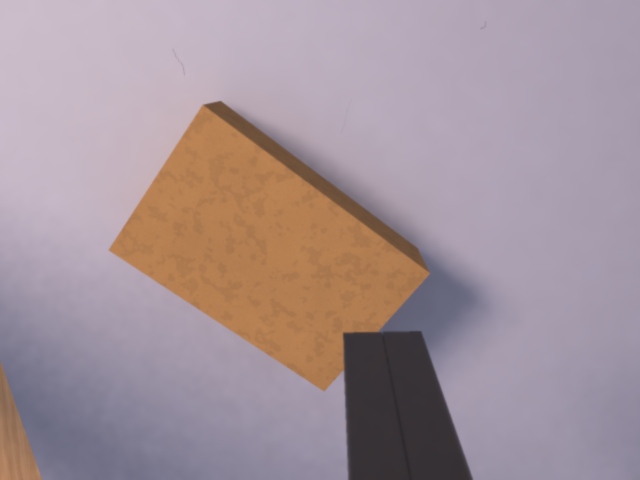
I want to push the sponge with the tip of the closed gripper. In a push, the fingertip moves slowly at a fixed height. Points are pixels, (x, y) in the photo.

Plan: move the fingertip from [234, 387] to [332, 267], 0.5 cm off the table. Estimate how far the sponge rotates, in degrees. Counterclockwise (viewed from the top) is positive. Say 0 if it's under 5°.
35
